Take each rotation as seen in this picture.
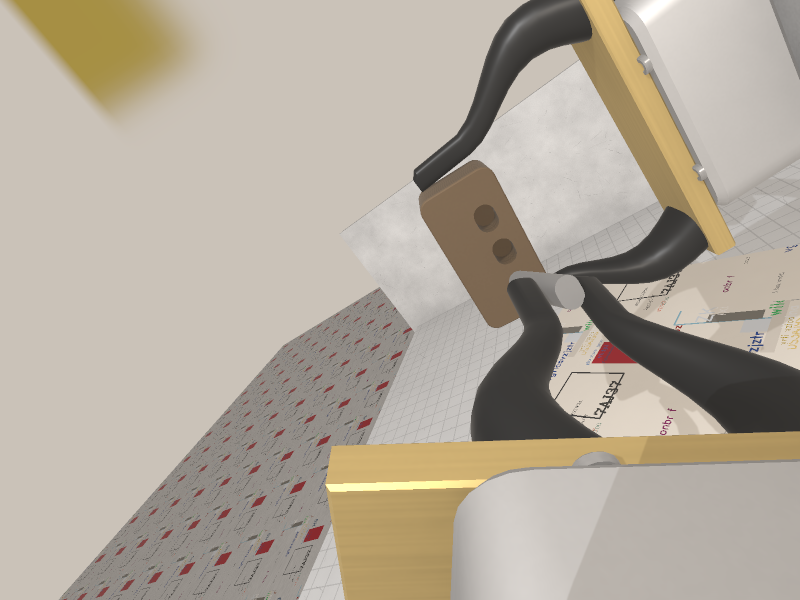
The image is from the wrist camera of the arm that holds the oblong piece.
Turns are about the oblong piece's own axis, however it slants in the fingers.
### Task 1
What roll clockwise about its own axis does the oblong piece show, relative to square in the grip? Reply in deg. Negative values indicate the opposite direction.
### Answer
-31
